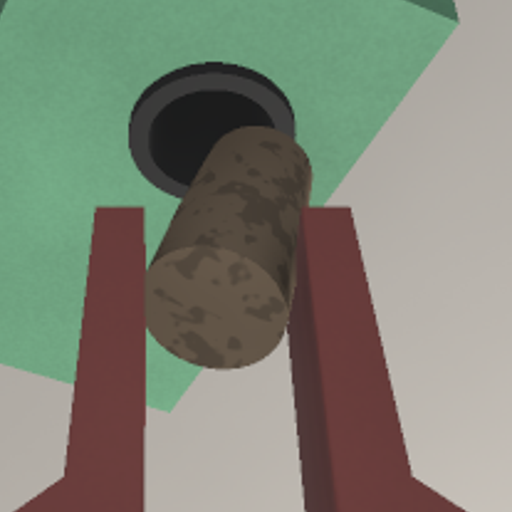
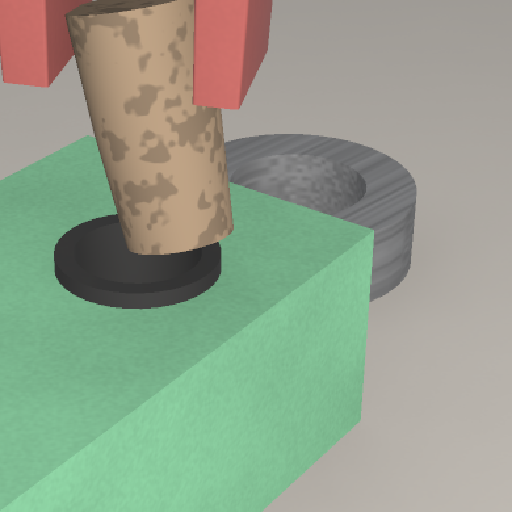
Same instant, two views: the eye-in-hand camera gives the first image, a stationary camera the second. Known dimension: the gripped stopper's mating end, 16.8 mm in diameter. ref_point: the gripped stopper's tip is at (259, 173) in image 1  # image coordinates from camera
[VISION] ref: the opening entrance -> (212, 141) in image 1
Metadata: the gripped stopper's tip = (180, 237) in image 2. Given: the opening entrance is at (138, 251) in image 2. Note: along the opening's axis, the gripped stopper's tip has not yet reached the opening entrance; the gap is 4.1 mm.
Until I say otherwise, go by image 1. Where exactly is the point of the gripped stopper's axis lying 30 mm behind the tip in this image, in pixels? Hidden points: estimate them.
(214, 301)
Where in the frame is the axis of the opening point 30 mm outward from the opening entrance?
(216, 301)
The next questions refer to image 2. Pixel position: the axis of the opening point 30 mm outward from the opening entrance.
(133, 43)
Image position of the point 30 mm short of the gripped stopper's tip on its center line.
(136, 13)
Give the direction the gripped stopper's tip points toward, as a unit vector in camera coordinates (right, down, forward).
[0.15, 0.92, 0.36]
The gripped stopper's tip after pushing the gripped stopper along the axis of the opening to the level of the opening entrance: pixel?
(180, 263)
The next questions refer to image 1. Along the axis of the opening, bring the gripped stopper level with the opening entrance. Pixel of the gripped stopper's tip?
(258, 153)
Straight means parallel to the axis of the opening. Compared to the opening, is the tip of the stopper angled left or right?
Right.
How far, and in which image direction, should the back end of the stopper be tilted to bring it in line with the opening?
12° to the right
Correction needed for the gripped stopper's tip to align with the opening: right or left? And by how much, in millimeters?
left, 6.2 mm
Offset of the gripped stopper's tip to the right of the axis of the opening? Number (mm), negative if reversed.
+6.2
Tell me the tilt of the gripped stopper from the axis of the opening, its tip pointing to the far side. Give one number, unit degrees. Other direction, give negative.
+11
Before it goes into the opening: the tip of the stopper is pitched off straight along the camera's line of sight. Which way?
Away from the lens
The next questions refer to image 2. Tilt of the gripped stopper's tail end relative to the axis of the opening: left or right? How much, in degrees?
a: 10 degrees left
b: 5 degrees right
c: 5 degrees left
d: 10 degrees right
a
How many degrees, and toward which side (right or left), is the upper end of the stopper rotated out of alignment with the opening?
10° to the left
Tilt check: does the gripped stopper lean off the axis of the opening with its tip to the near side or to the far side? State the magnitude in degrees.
near side, 13 degrees
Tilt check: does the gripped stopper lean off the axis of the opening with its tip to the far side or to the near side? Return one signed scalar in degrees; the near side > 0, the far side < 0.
+13
